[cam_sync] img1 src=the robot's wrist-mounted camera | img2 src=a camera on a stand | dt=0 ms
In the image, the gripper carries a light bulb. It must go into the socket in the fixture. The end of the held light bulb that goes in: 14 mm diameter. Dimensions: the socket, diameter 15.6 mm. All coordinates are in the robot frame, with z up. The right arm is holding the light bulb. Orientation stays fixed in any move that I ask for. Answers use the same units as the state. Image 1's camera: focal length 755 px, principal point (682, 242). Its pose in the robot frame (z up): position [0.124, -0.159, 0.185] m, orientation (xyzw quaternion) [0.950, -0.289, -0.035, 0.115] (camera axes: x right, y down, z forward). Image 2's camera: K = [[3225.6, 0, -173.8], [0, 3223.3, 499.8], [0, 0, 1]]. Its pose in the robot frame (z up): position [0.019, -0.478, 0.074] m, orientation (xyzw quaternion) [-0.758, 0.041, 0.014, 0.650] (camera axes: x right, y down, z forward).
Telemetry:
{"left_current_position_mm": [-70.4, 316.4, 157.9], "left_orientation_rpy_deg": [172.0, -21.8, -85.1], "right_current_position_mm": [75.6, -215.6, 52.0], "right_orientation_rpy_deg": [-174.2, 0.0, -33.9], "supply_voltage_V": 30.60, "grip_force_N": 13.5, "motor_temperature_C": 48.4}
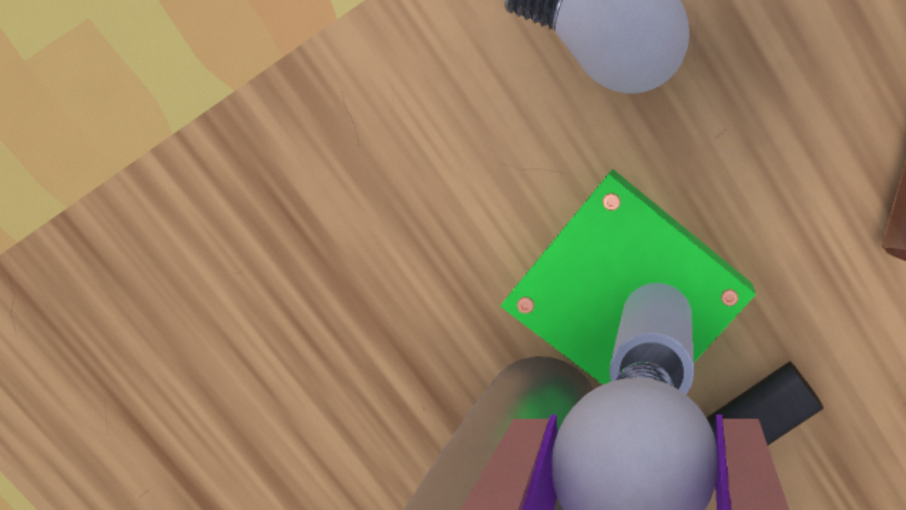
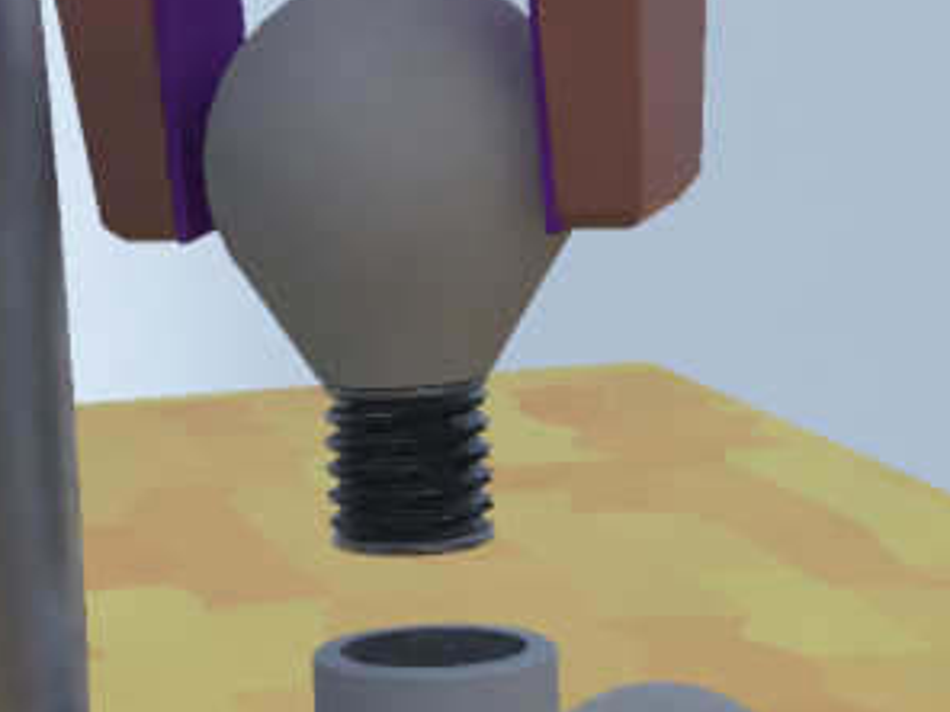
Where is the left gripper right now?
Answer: [-70.4, 316.4, 157.9]
